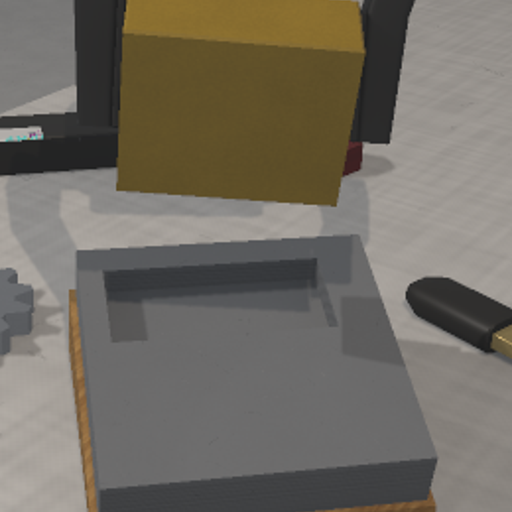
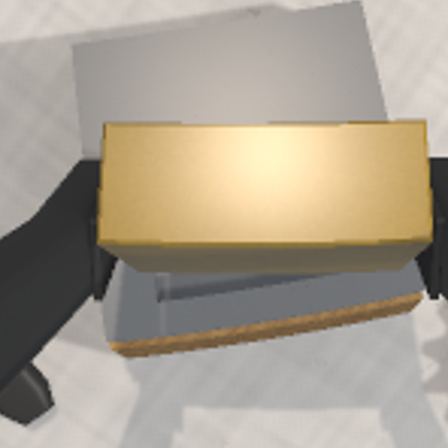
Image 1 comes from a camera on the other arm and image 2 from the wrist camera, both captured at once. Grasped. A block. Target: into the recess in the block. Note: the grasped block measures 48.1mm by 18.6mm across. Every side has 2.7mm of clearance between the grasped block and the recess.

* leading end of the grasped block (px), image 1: (227, 173)
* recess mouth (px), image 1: (219, 298)
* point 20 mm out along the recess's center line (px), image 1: (224, 235)
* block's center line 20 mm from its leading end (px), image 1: (235, 101)
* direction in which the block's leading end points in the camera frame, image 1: [-0.11, 0.76, 0.64]
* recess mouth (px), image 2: (266, 233)
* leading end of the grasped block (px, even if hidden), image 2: (269, 226)
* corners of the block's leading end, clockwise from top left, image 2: (146, 180), (392, 178), (395, 267), (142, 269)
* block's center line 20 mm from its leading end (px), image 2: (267, 208)
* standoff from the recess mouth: 36.3 mm
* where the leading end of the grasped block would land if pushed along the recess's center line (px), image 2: (268, 244)
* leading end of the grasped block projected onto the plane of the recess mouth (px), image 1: (217, 290)
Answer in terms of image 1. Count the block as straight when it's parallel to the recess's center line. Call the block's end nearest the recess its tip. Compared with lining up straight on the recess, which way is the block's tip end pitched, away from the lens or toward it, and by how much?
Away from the lens, 2°
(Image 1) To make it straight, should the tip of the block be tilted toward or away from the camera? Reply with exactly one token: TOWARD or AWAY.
TOWARD
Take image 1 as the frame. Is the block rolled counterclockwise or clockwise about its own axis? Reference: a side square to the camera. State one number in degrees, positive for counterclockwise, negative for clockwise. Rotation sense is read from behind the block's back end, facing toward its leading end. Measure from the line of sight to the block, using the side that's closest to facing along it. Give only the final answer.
3
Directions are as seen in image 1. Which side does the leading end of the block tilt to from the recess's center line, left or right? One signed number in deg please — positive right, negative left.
-1
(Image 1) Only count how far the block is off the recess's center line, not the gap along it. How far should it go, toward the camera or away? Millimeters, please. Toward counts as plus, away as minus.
+2.5 mm
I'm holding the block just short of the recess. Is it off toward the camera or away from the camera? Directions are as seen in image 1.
It's off away from the camera.
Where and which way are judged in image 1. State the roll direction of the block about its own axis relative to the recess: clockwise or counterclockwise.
clockwise
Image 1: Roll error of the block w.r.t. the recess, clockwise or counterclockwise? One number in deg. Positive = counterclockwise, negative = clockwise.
-10
